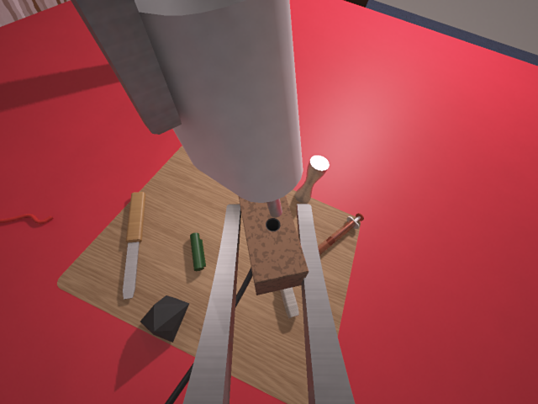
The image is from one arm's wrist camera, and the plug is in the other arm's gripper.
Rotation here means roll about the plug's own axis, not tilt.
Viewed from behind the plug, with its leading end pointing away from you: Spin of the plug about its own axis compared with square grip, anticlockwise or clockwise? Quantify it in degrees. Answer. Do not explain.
Anticlockwise, 10°

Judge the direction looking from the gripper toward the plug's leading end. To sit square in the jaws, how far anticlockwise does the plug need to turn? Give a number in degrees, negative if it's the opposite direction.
-10
